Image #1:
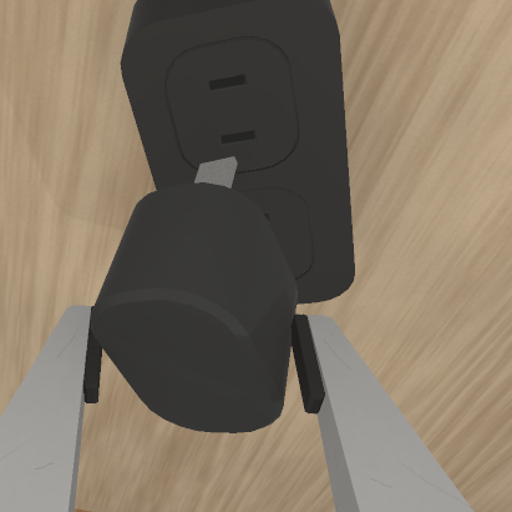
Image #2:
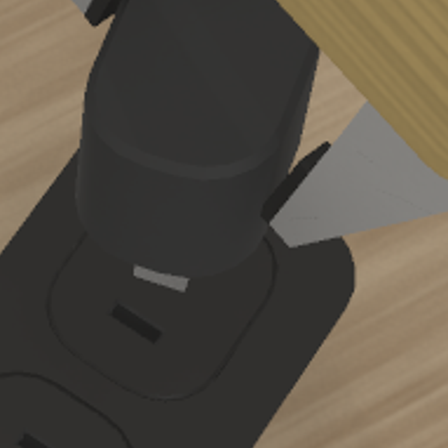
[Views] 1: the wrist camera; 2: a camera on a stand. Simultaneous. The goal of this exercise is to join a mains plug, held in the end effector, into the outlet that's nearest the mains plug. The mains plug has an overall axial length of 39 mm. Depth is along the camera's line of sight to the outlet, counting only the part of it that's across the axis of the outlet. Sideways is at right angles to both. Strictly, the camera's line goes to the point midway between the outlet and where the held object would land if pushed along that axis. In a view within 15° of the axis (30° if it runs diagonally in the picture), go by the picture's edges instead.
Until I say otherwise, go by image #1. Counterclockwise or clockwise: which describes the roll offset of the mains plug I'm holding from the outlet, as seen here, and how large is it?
Counterclockwise, 12°.
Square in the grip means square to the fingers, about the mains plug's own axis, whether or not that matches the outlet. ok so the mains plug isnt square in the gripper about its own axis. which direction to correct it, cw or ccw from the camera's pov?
cw
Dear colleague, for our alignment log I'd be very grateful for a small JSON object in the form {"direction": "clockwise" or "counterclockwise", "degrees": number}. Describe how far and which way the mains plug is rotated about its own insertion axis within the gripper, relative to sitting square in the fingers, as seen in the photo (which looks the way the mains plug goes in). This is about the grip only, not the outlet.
{"direction": "counterclockwise", "degrees": 28}
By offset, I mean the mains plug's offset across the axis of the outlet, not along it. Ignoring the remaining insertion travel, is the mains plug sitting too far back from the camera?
Yes.
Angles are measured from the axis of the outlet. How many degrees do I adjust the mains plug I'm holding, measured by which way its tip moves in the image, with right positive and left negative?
-10°
